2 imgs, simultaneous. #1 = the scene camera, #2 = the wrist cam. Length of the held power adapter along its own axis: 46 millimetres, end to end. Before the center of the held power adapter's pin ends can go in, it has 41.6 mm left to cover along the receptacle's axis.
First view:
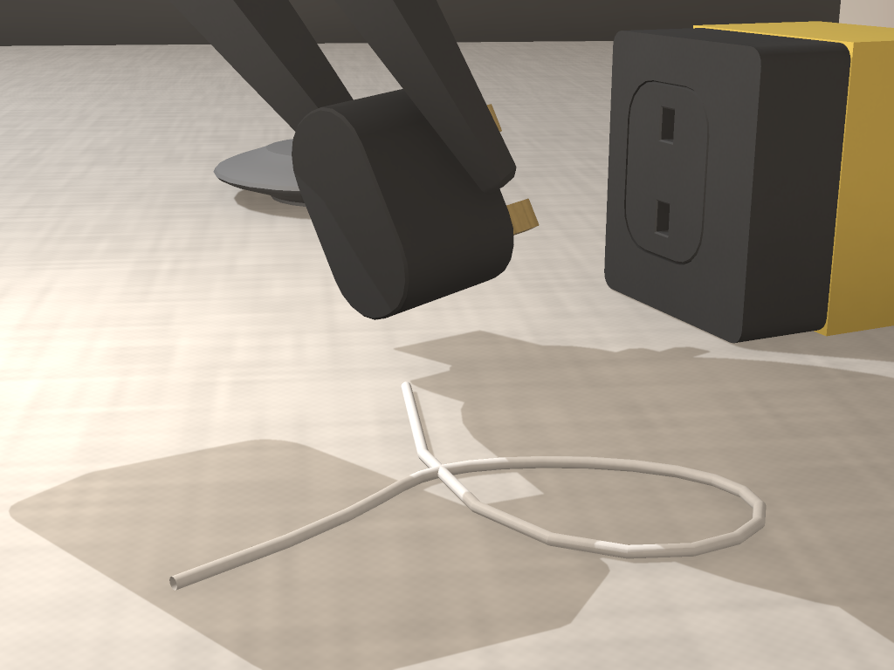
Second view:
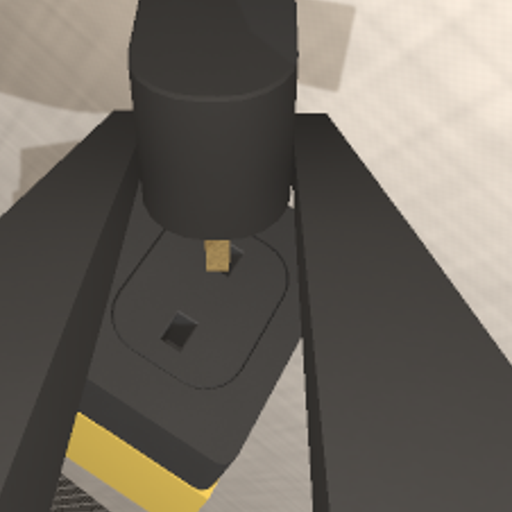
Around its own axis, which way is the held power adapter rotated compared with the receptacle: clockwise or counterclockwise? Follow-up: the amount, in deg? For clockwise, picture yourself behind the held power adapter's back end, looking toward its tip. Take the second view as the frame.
26 deg counterclockwise
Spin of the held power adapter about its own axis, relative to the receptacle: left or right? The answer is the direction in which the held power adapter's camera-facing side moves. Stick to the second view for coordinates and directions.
Right
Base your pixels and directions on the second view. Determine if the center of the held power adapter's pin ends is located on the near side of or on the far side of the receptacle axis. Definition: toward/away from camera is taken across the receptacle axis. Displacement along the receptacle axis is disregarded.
Near side
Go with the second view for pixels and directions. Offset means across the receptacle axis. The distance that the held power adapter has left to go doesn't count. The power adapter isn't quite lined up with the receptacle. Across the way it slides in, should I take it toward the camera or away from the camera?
away
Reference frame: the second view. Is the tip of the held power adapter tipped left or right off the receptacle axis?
Right
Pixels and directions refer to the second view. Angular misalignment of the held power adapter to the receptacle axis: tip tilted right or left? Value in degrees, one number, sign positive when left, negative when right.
-16
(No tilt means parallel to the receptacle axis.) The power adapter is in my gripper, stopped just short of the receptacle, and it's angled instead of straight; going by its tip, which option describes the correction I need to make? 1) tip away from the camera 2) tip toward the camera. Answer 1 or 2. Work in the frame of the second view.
1
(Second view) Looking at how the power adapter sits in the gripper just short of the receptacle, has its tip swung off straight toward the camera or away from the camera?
Its tip has swung 8° toward the camera.
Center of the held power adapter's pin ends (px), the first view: [511, 167]
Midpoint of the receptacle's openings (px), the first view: [664, 172]
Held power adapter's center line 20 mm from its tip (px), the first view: [443, 187]
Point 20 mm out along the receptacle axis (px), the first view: [590, 178]
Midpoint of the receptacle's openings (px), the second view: [203, 293]
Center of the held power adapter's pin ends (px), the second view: [221, 214]
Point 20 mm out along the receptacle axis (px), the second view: [221, 254]
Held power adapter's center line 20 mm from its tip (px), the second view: [219, 136]
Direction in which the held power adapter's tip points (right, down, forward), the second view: [0.00, 0.76, 0.65]
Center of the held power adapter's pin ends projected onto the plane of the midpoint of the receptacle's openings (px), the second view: [184, 302]
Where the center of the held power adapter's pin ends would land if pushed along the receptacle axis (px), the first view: [671, 154]
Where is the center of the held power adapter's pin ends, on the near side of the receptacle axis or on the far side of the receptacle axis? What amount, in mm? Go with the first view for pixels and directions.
3 mm to the near side
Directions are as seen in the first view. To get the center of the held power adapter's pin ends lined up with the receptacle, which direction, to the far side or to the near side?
Far side
